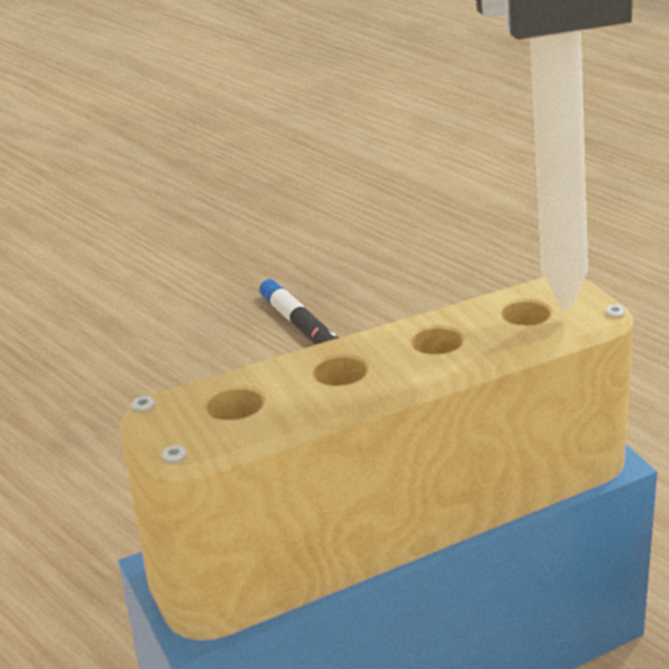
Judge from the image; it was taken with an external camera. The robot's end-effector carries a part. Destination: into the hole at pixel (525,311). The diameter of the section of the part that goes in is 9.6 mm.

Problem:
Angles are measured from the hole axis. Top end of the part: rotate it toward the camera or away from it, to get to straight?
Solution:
Toward

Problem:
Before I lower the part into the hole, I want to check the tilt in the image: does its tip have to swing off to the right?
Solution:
No

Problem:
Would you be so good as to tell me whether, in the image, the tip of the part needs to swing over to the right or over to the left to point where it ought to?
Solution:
It needs to swing 4° over to the left.

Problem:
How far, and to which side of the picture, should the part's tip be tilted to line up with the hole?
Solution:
4° to the left

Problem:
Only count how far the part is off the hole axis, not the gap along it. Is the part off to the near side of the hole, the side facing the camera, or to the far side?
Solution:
near

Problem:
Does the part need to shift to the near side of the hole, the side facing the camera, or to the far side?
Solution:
far

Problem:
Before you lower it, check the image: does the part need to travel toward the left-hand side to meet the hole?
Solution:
Yes

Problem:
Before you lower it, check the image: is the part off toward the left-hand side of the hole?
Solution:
No
